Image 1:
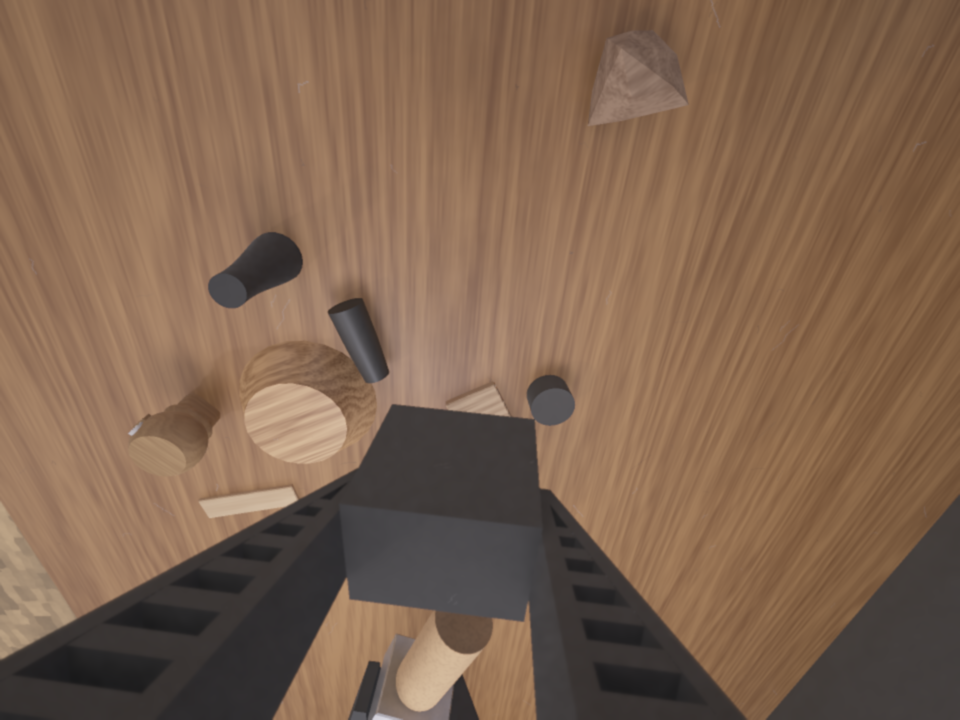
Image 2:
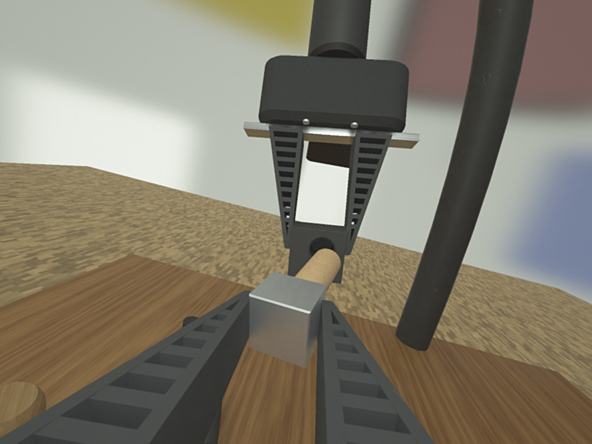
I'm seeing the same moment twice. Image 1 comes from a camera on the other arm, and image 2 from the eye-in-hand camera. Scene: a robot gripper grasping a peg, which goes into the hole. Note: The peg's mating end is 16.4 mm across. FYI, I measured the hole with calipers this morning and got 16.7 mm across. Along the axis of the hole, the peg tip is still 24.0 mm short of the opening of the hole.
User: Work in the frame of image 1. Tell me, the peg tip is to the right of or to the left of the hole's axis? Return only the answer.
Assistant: Right
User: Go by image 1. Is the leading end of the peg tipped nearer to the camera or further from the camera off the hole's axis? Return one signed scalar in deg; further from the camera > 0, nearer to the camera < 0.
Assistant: -8.1
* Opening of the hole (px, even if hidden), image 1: (459, 557)
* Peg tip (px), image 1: (464, 619)
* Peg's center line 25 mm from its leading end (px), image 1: (438, 655)
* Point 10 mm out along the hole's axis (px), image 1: (457, 584)
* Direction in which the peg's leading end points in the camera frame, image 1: [0.33, -0.77, -0.55]
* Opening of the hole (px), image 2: (322, 250)
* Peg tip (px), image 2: (326, 262)
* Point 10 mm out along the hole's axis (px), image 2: (322, 254)
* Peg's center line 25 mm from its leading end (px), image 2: (313, 281)
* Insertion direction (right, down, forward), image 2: [0.10, -0.17, 0.98]
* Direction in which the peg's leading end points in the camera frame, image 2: [0.38, -0.26, 0.89]
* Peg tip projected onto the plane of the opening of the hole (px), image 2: (325, 251)
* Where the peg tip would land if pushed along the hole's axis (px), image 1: (469, 558)
